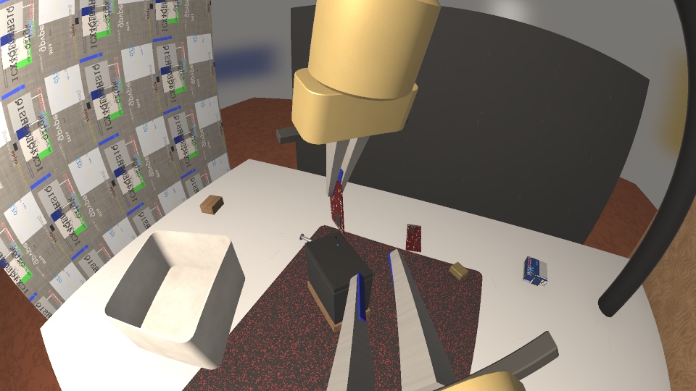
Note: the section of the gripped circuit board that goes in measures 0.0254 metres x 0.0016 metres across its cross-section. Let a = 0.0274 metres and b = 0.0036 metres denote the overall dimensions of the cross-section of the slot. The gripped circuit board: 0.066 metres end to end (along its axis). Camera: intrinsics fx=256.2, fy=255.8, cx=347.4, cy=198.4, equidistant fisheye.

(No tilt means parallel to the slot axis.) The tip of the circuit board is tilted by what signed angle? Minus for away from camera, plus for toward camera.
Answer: -8.9°
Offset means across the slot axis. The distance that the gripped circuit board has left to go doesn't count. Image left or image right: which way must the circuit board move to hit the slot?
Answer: Image right
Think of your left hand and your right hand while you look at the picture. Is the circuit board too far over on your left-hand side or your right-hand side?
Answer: It's too far over on the left-hand side.
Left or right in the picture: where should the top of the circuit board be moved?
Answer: Right
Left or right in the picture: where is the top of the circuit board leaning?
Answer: Left
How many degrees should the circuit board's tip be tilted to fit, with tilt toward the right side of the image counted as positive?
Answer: -2.9°
